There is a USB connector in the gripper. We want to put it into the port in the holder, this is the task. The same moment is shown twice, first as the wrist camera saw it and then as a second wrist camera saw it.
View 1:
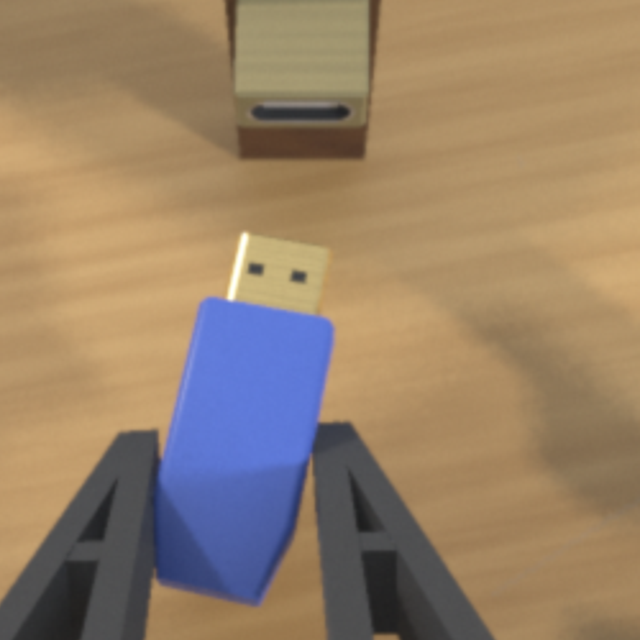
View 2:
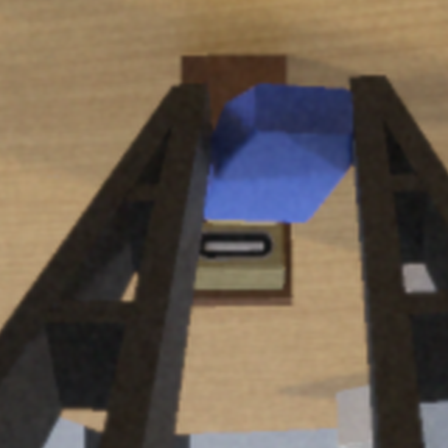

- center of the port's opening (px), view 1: (300, 112)
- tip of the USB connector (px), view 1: (285, 243)
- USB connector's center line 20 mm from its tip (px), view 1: (235, 466)
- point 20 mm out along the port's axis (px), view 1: (296, 323)
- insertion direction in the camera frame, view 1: [0.05, -0.94, 0.33]
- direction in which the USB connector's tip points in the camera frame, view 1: [0.23, -0.92, 0.31]
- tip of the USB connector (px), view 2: (241, 214)
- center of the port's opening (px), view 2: (233, 245)
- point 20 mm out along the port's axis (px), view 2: (229, 192)
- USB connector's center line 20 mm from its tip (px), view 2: (279, 151)
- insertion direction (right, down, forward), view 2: [0.03, 0.46, 0.89]
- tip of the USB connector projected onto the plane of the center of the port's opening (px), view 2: (243, 245)
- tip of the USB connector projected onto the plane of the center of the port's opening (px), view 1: (288, 111)

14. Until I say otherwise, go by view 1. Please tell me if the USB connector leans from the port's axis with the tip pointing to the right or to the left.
right

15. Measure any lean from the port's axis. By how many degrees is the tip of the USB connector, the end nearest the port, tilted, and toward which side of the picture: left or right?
10° to the right

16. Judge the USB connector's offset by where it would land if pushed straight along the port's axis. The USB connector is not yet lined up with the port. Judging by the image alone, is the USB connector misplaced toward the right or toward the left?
Toward the left

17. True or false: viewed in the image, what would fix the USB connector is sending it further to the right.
True

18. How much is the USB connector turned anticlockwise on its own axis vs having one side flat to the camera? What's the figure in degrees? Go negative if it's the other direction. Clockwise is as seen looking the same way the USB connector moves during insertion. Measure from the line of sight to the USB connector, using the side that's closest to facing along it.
6

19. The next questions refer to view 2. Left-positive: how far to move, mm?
1 mm

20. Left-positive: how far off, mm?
-1 mm
